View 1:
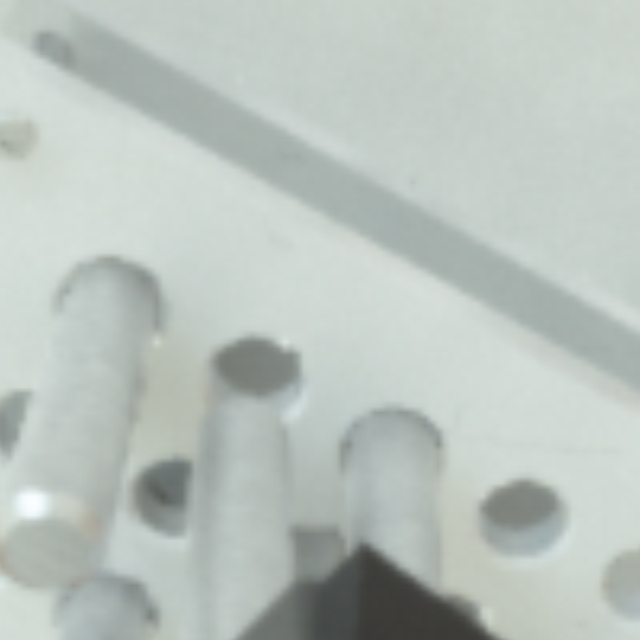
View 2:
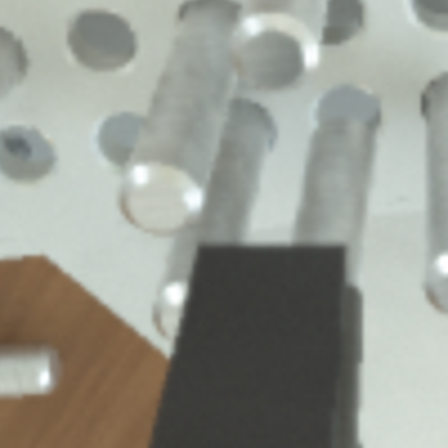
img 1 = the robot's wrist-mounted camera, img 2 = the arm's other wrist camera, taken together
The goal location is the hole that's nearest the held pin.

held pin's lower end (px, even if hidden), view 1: (241, 436)
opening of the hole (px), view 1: (255, 383)
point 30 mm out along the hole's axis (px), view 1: (237, 539)
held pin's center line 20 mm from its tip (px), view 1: (239, 541)
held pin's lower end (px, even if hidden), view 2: (344, 141)
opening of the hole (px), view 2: (348, 118)
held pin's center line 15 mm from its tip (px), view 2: (334, 204)
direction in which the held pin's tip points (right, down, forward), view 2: [0.01, -0.55, 0.84]
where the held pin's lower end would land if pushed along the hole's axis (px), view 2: (348, 109)
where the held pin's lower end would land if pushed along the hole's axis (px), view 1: (246, 393)
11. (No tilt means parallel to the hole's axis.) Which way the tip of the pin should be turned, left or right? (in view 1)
It should be turned to the right.
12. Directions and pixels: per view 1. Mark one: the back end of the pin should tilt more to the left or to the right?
left
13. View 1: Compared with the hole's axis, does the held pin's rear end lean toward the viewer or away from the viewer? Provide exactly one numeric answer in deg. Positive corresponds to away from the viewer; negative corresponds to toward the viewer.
-1.3
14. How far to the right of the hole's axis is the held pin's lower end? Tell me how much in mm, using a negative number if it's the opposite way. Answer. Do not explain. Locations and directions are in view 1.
-0.7
